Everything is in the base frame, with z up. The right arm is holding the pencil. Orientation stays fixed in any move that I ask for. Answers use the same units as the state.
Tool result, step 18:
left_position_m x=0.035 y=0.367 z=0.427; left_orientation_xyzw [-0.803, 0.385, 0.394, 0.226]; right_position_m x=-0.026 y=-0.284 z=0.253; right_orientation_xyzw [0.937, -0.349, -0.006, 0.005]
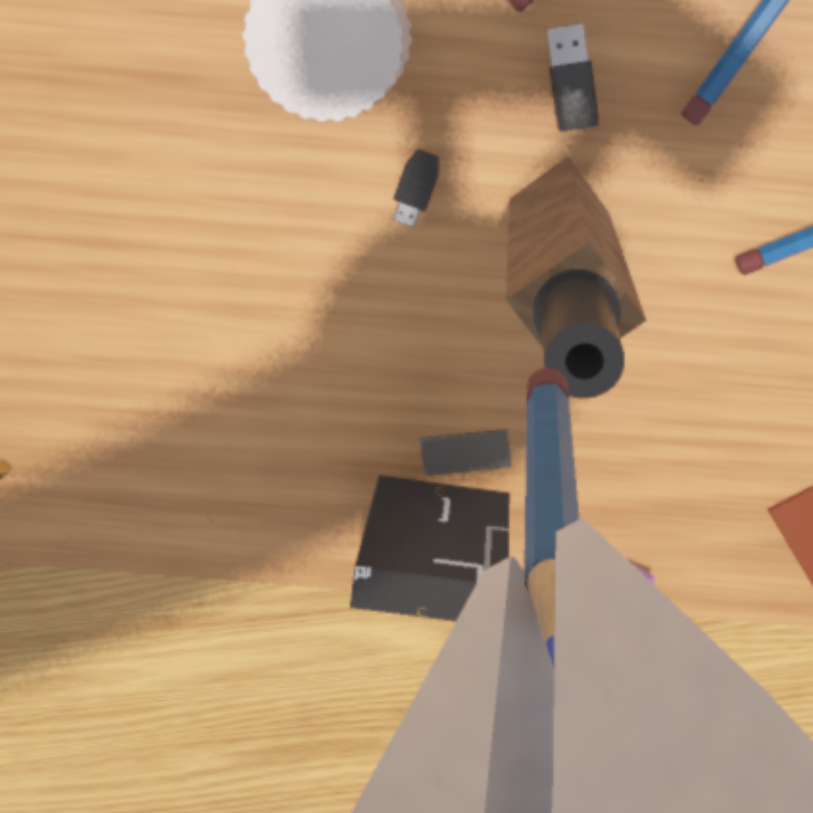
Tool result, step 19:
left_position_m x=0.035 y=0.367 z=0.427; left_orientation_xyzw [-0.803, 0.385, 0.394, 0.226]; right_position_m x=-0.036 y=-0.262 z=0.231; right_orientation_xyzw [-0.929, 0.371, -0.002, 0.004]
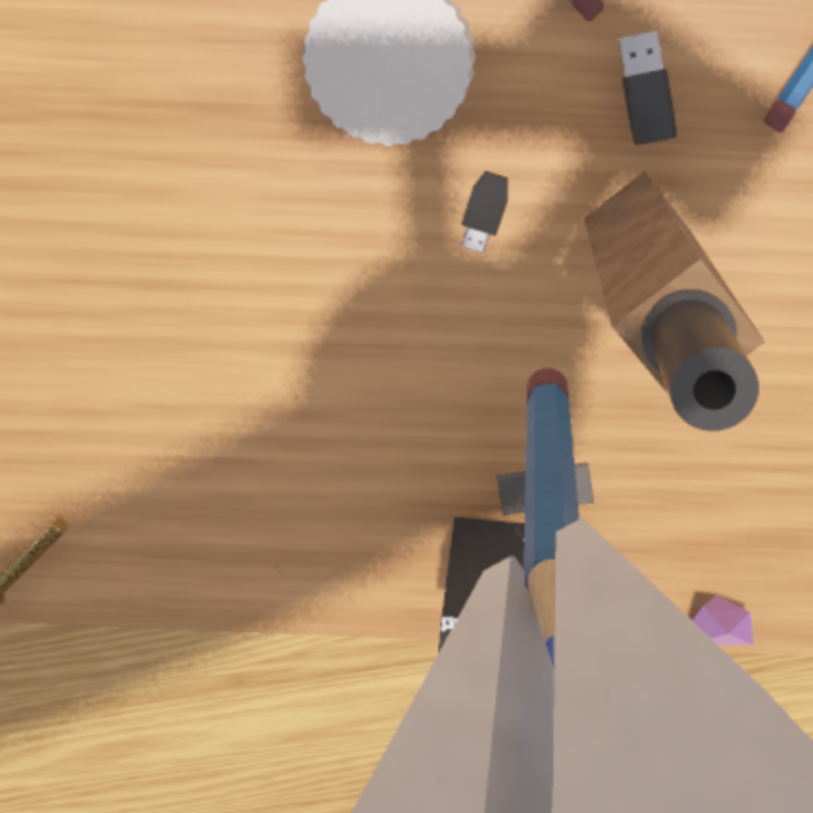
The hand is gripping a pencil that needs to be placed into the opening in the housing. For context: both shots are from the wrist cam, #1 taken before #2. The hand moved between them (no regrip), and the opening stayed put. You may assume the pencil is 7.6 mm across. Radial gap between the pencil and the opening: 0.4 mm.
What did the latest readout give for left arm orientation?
[-0.803, 0.385, 0.394, 0.226]
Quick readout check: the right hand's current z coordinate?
0.231
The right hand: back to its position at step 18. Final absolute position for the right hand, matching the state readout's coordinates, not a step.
x=-0.026 y=-0.284 z=0.253
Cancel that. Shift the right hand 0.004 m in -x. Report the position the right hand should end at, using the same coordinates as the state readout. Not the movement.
x=-0.040 y=-0.262 z=0.231
